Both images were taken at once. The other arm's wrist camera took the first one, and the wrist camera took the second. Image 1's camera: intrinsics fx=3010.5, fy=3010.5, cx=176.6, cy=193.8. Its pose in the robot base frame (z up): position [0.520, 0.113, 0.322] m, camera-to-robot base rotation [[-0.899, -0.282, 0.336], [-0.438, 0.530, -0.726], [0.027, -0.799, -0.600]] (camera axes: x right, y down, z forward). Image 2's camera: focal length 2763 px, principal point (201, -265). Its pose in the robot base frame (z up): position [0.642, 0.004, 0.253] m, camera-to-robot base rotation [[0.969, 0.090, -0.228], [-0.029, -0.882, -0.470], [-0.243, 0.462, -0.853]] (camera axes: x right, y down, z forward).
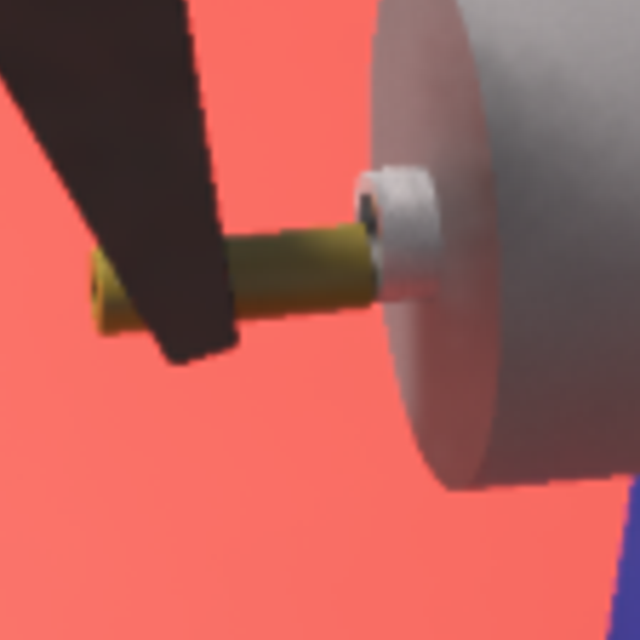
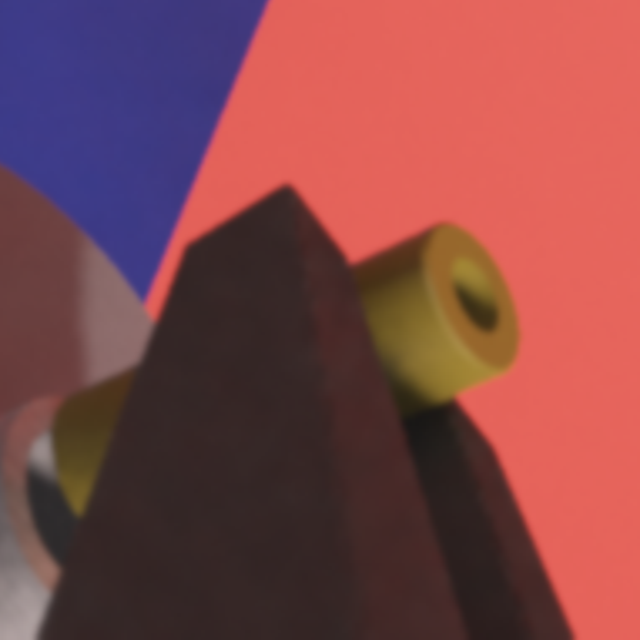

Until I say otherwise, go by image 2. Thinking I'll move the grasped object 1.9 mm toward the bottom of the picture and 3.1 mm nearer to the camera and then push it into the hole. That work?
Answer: Yes. It's already straight, so go ahead.
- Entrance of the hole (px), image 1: (368, 237)
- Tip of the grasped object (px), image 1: (363, 266)
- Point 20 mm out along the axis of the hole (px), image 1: (171, 253)
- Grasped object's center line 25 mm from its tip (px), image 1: (119, 290)
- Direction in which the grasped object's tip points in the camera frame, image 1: [0.98, -0.10, 0.16]
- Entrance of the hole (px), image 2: (79, 508)
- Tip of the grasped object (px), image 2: (100, 464)
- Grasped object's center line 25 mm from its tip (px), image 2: (438, 312)
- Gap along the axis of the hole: 0.3 mm
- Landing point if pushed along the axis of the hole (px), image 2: (97, 465)
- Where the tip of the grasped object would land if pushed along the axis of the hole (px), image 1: (366, 265)
